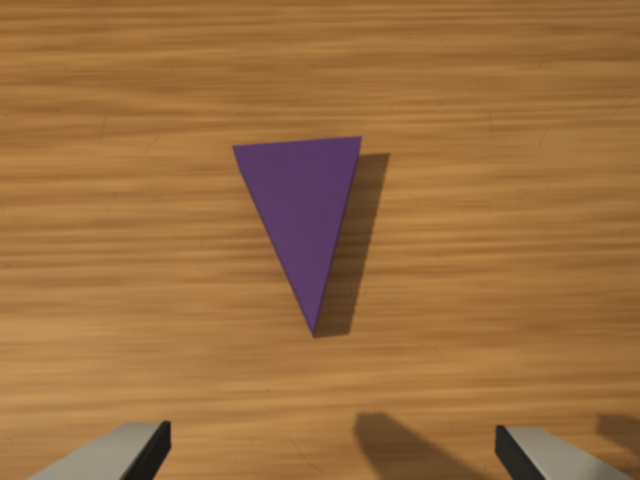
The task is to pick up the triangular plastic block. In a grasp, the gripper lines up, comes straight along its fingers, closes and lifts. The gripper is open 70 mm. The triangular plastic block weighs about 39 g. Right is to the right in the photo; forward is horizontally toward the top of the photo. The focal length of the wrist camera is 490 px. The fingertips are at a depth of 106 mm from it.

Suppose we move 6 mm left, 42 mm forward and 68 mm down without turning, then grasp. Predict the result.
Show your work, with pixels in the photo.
Open fingertips: [218, 305] and [404, 308]
Their height above the table: 13 mm
Way in: clear.
The fingers overlap it by 10 mm from their tips.
Width at the pads: 8 mm
Once gripped, the pads press on it about 20° from head-on.
Weight: about 39 g
Center of mass: [302, 208]
The pads can hold that.
Answer: It's held firmly, and lifts cleanly.
